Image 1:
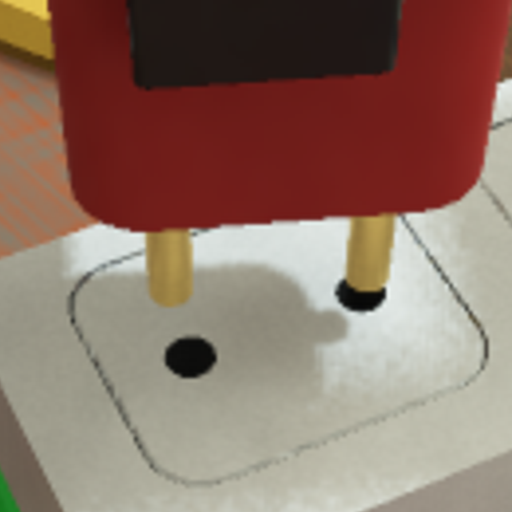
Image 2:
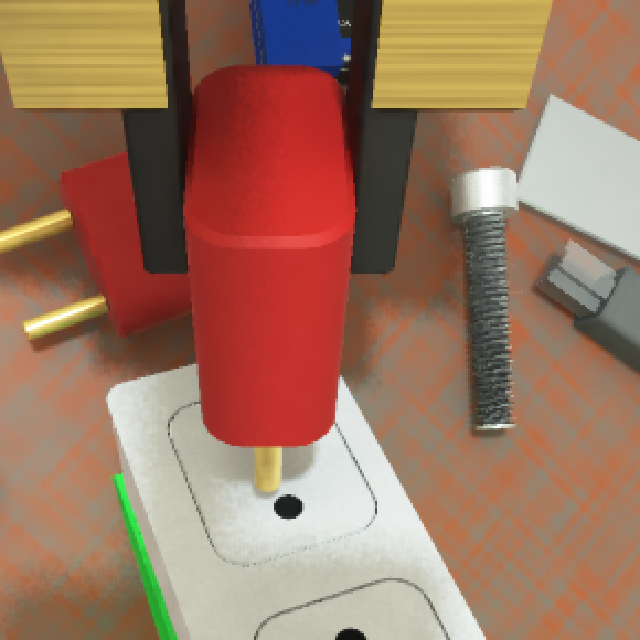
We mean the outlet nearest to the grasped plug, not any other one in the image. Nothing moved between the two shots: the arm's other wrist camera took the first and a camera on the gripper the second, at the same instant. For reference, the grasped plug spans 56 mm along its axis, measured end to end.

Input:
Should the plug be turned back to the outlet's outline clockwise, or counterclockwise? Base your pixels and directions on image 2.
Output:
counterclockwise
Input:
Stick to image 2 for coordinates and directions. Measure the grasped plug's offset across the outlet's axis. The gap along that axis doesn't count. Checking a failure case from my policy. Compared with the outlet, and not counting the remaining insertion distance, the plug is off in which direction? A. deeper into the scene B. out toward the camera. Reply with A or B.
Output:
A
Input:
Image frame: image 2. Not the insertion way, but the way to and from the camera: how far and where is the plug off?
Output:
0.9 mm too far from the camera
